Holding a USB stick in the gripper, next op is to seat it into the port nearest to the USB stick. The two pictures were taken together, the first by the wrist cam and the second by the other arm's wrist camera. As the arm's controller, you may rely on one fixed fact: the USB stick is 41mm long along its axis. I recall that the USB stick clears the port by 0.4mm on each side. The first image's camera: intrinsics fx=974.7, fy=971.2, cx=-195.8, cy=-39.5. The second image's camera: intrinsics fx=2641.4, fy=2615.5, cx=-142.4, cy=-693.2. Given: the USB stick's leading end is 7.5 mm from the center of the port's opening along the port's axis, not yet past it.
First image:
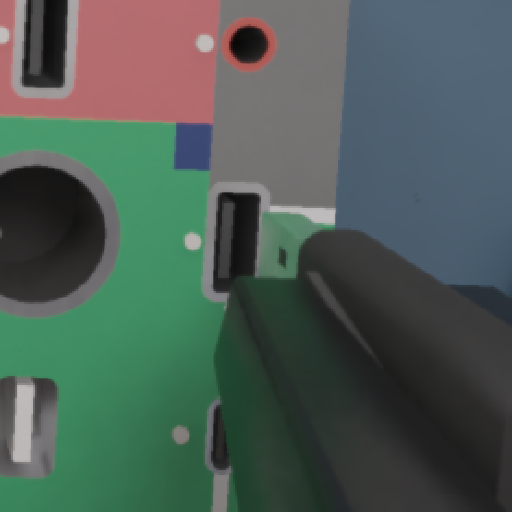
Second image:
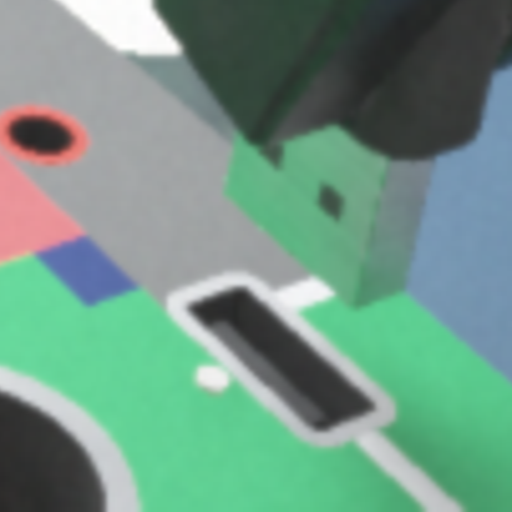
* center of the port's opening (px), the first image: [235, 242]
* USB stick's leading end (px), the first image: [277, 261]
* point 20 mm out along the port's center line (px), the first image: [318, 310]
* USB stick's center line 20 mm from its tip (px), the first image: [375, 343]
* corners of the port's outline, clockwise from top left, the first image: [217, 191], [260, 193], [253, 294], [211, 292]
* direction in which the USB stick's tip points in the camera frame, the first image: [0.02, -0.08, 1.00]
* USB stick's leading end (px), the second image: [311, 243]
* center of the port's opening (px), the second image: [278, 356]
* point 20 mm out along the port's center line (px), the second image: [332, 80]
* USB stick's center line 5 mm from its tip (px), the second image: [326, 175]
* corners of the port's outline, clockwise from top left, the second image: [180, 306], [243, 283], [381, 409], [317, 435]
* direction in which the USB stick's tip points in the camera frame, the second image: [-0.13, 0.94, 0.31]
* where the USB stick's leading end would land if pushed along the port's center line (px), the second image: [292, 344]
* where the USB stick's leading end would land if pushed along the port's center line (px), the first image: [248, 239]

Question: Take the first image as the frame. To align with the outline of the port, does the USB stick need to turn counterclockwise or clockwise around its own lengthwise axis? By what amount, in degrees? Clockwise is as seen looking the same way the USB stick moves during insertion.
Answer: 0.0°

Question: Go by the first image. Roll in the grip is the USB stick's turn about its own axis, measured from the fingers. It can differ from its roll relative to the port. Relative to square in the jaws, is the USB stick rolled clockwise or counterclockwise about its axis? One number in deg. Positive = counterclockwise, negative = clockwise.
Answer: 0.0

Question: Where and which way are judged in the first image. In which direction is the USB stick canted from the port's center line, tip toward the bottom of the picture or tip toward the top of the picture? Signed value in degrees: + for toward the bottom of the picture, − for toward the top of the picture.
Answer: -1.3

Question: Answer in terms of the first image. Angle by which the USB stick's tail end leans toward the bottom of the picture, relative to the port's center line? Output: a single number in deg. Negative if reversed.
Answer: 1.3

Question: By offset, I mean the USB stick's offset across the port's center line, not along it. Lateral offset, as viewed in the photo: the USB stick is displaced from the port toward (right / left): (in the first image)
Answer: Right

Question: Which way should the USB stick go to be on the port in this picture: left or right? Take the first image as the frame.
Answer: left

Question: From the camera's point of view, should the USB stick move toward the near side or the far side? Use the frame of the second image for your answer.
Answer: Toward the near side.

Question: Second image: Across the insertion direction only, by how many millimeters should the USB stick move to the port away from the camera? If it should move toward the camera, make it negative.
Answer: -1.5 mm
